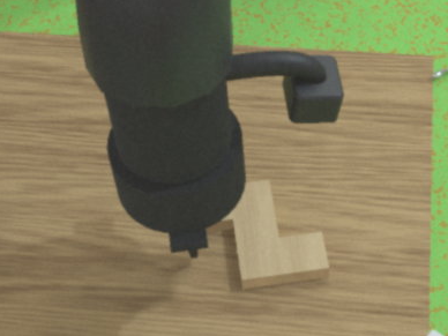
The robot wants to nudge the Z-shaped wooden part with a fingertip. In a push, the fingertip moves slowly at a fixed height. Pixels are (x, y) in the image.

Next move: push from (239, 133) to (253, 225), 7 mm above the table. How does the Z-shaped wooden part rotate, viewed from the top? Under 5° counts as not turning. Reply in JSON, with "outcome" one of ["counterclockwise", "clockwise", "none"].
{"outcome": "none"}
